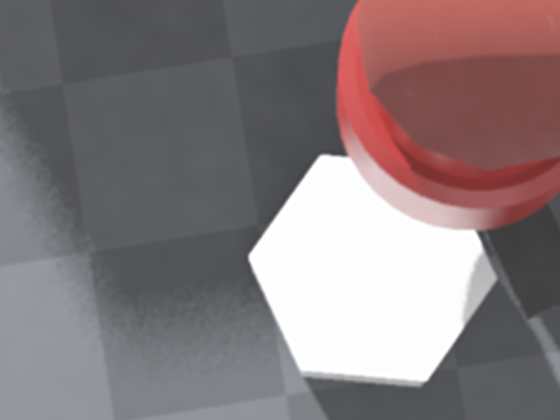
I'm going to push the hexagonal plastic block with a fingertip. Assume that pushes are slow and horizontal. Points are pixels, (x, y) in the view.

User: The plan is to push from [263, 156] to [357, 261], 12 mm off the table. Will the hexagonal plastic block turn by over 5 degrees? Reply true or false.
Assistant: false
